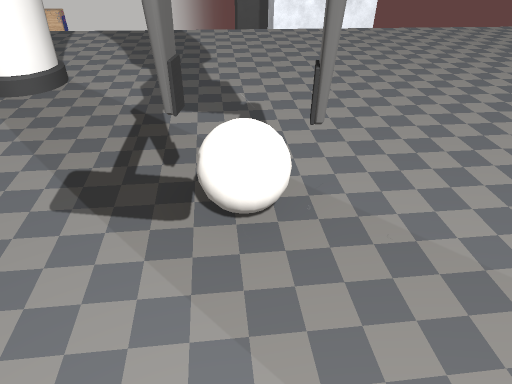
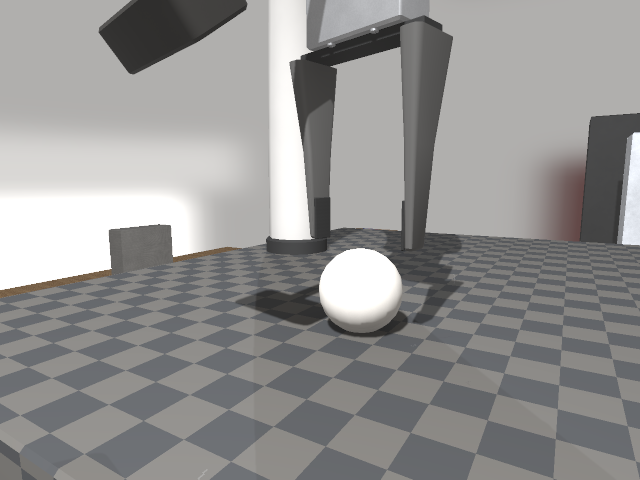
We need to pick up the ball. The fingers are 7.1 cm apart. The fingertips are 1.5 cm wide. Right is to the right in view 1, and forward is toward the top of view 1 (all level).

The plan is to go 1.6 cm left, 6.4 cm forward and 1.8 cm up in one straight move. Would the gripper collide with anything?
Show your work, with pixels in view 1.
Path of the gripper's tip: [244, 115] to [222, 50]
Height above the table: 5.9 cm to 7.8 cm
Nothing is in the way.
Answer: No.
